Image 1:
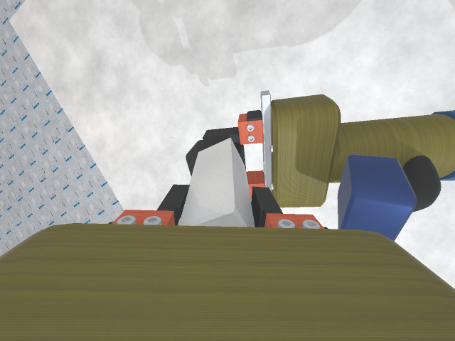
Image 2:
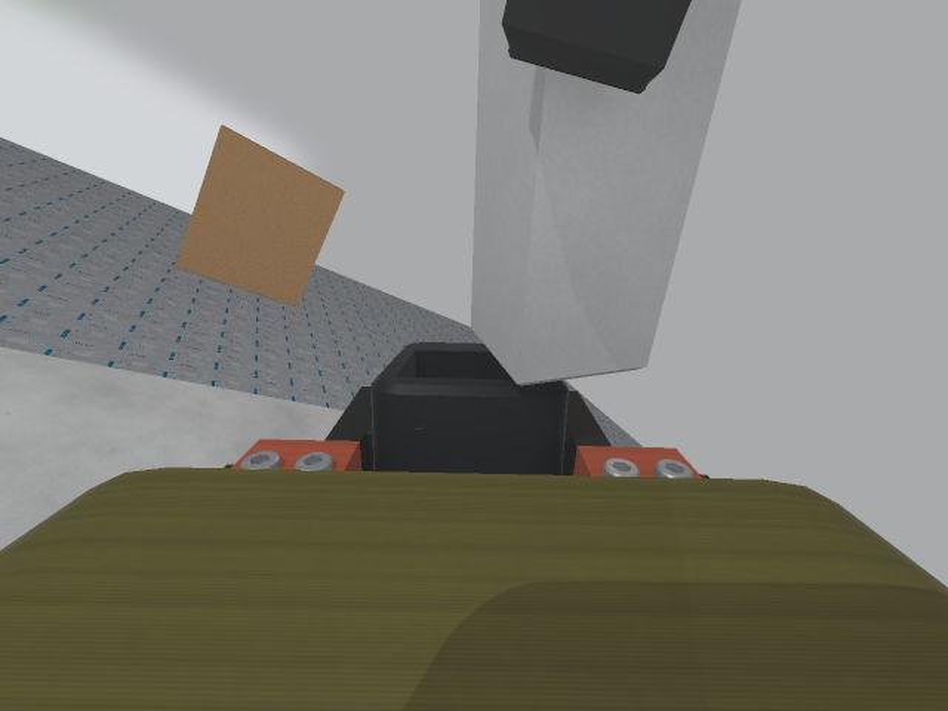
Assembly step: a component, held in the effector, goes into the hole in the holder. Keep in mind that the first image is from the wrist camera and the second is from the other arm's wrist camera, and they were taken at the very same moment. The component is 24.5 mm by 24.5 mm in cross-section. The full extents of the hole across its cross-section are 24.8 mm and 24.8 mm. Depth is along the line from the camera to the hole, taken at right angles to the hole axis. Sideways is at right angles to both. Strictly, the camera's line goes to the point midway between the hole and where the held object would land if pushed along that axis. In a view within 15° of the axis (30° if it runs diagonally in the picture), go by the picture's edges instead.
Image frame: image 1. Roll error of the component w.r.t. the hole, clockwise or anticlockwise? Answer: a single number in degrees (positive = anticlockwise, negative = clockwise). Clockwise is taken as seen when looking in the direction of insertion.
+18
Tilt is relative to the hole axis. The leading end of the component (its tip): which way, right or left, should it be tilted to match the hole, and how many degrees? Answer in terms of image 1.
Right, 11°
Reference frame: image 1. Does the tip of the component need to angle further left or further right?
Further right
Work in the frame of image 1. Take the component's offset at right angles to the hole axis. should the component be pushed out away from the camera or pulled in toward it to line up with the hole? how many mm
pushed out away from the camera, 17.9 mm
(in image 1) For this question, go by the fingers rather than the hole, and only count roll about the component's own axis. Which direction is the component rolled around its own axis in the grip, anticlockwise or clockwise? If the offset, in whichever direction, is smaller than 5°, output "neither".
Anticlockwise
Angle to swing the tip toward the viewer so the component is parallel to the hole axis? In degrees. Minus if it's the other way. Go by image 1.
+7
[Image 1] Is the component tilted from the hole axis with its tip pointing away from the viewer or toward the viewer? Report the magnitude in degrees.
7° away
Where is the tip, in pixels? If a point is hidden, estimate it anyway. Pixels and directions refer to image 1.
(222, 158)
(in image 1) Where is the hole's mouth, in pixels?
(218, 173)
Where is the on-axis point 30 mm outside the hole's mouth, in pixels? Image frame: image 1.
(206, 199)
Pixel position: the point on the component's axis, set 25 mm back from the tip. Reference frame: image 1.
(221, 178)
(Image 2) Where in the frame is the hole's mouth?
(464, 362)
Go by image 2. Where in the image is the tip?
(549, 350)
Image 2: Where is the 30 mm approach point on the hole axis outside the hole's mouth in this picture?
(467, 215)
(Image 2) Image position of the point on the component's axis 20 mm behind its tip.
(563, 244)
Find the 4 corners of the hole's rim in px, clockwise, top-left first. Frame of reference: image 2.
(415, 350), (515, 352), (531, 380), (395, 377)
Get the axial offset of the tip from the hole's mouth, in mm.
4.6
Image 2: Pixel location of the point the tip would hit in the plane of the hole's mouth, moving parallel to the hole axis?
(548, 373)
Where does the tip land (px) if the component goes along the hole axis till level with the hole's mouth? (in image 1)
(223, 155)
